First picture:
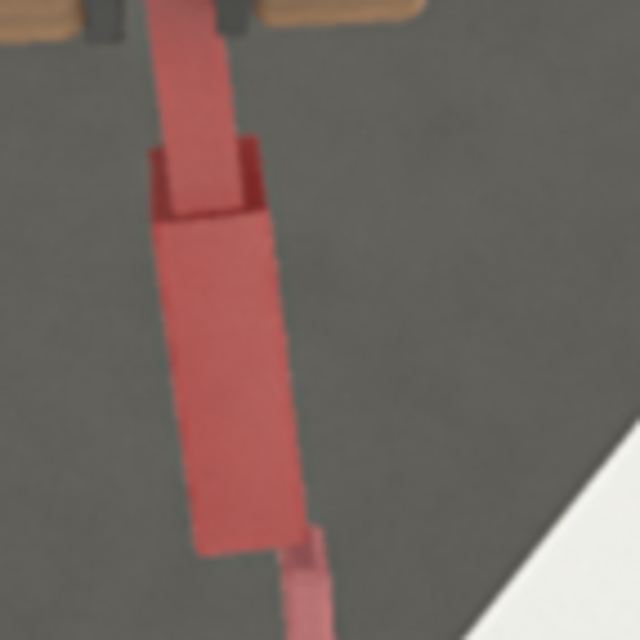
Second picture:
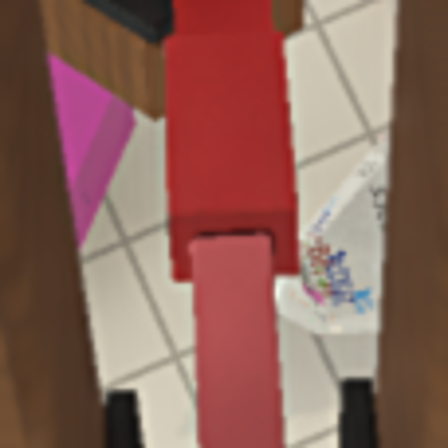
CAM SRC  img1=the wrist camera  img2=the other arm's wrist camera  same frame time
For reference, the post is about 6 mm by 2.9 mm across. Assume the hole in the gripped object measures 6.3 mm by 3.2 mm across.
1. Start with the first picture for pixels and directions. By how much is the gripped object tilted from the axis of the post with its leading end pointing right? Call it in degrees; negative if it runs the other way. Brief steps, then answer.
Leading end at x=248, y=503
30 mm back along its center line: x=195, y=91
If it were straight, that would be at x=214, y=89
The difference has a component of 19.6 px left
At about 16.34 px/mm, that's 19.6 / 16.34 = 1.2 mm
Its back end leans asin(1.2 / 30) = 2° that way, so its leading end points right
Answer: 2
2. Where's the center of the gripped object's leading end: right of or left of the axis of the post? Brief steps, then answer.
Leading end at x=248, y=503, post at x=302, y=547
Gap along the axis ≈ 3.6 mm
Pushed straight on, it lands at x=251, y=549
Its miss has a component of 50.7 px left
Scale that way ≈ 15.17 px/mm
Offset = 50.7 / 15.17 = 3.3 mm
Answer: left
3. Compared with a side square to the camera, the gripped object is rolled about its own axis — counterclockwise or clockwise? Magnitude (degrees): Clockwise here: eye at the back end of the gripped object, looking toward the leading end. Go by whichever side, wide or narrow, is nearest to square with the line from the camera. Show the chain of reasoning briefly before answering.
Across its leading end, its midline runs from x=194, y=509 to x=301, y=497
Square to the camera, that would run from x=194, y=510 to x=301, y=496
So it's rolled about 1° clockwise
Answer: clockwise, 1°
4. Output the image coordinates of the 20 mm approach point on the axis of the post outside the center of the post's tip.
x=283, y=281
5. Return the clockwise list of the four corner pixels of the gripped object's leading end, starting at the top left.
x=191, y=462, x=295, y=451, x=308, y=547, x=197, y=559
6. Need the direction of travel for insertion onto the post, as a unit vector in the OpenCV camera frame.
[0.09, 0.94, 0.32]
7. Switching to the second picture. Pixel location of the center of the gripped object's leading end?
x=234, y=246
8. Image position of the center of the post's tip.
x=231, y=244
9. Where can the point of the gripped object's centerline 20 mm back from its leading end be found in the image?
x=226, y=97
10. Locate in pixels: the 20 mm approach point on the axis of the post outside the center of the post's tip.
x=223, y=82
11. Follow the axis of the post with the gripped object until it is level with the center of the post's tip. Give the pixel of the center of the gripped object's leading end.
x=236, y=278
